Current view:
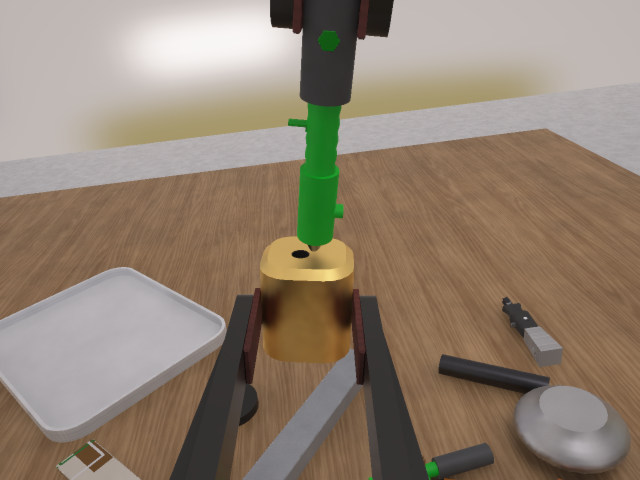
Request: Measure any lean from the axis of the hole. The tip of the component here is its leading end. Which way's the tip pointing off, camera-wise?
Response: Away from the camera.

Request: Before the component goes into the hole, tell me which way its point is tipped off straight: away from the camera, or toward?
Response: Away

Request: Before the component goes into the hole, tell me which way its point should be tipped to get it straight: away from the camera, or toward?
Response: Toward

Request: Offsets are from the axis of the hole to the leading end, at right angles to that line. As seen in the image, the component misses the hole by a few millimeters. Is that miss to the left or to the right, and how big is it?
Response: To the right, 3.7 mm

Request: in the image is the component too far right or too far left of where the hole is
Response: too far right

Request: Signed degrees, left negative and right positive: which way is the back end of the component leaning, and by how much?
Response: +3°
